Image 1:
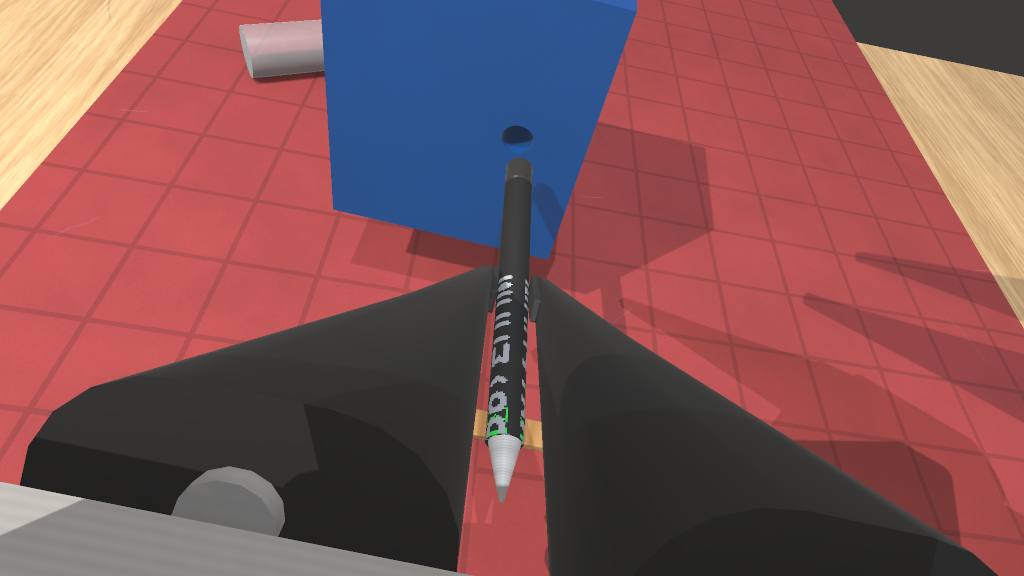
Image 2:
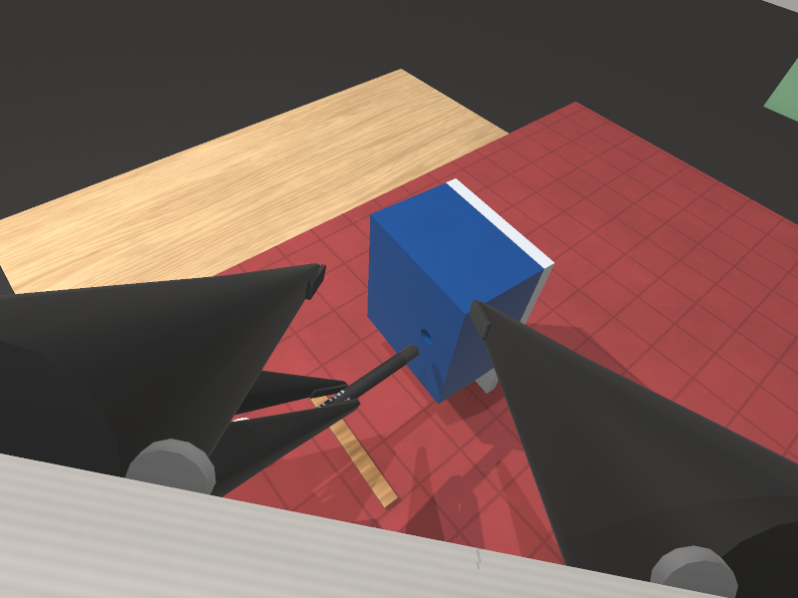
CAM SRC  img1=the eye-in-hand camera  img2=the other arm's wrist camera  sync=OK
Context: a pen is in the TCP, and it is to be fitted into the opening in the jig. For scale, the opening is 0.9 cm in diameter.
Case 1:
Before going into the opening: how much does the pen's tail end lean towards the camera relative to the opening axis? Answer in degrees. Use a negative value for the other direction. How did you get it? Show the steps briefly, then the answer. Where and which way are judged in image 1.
Leading end at (519, 166)
50 mm back along its center line: (511, 308)
If it were straight, that would be at (489, 310)
The difference has a component of 6.2 px towards the camera
At about 2.81 px/mm, that's 6.2 / 2.81 = 2.2 mm
Its tail end leans asin(2.2 / 50) = 3° that way, so its leading end points away from the camera
Final answer: +3

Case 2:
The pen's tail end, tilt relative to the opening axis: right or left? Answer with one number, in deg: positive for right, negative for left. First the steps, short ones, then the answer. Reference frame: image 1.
Leading end at (519, 166)
50 mm back along its center line: (511, 308)
If it were straight, that would be at (489, 310)
The difference has a component of 20.7 px right
At about 4.63 px/mm, that's 20.7 / 4.63 = 4.5 mm
Its tail end leans asin(4.5 / 50) = 5° that way, so its leading end points left
Final answer: +5

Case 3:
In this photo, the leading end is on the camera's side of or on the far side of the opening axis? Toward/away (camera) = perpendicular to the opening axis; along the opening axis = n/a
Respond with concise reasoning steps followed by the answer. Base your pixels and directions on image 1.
Image 1: leading end at (519, 166), opening at (517, 139)
Image 2: leading end at (415, 349), opening at (426, 336)
Let g be the gap along the axis, d the offset away from image 1's camera, and s the offset to the right in image 1
s ≈ 2.0 mm
In image 1 it looks 6.7 mm out along the axis: 0.6 g + 0.8 d - 0.01 s = 6.7
In image 2 it looks 7.9 mm out along the axis: 0.91 g + 0.37 d - 0.19 s = 7.9
Solving: g = 8.2 mm, d = 2.3 mm
Final answer: Far side
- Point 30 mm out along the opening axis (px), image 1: (501, 213)
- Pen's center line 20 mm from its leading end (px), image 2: (385, 370)
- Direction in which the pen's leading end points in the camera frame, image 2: [0.75, -0.45, 0.48]
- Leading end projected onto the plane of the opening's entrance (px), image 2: (428, 342)
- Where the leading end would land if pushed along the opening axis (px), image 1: (523, 148)

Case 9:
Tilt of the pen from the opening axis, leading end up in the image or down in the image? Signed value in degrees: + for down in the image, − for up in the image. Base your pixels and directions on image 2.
-3

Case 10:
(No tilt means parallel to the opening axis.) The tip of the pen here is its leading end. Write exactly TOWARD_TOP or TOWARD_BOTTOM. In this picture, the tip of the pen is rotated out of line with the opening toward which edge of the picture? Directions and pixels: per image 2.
TOWARD_TOP

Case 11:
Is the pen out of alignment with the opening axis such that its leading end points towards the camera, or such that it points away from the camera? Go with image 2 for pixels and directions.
Away

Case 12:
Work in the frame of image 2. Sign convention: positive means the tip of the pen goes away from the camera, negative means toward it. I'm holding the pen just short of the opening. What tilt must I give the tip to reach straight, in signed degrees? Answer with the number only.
-5
